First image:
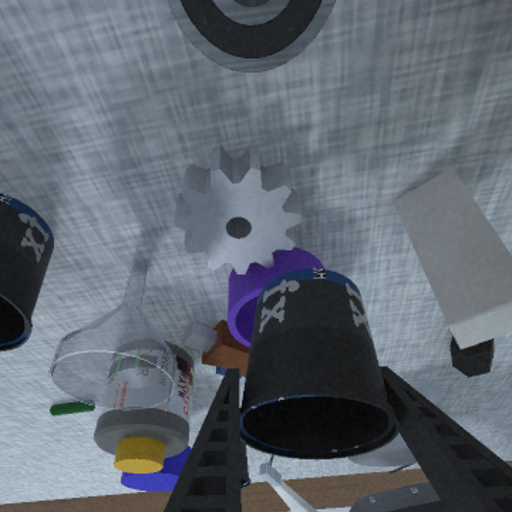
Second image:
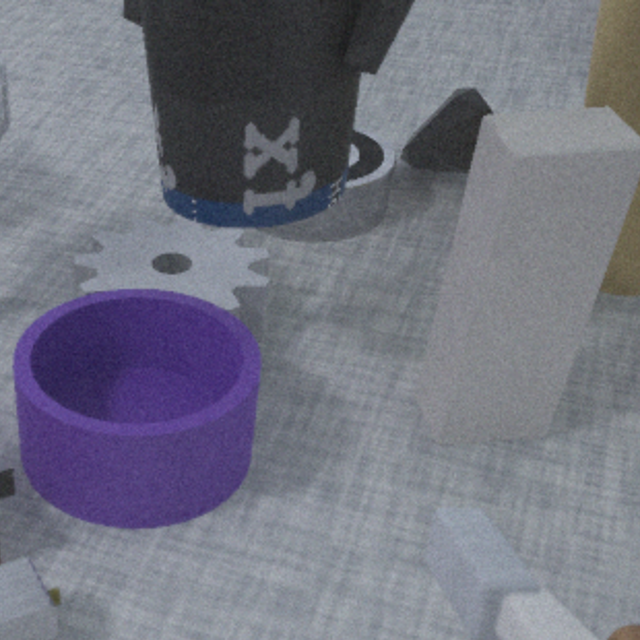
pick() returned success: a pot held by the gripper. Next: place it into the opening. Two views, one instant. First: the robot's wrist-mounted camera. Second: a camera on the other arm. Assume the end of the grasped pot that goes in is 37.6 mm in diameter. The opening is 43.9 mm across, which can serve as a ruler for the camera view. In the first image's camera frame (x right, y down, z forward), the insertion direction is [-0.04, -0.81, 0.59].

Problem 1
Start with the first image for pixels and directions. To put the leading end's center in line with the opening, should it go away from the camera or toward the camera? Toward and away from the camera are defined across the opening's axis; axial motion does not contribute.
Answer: Away
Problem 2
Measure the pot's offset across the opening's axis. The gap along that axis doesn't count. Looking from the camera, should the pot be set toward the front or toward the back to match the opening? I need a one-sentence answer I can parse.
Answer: It should be set toward the back.
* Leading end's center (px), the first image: [308, 307]
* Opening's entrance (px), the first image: [280, 322]
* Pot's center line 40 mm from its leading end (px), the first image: [313, 407]
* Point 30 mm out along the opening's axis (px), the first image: [286, 376]
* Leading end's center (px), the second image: [252, 186]
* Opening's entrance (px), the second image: [135, 356]
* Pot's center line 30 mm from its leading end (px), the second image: [253, 37]
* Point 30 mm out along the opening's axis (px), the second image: [137, 224]
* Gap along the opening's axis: 23 mm
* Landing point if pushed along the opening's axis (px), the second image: [244, 280]
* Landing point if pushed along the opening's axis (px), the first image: [301, 264]
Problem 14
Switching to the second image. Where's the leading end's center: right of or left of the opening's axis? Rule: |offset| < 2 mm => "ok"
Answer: Right
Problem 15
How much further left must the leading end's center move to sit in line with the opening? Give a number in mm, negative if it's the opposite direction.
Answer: 22
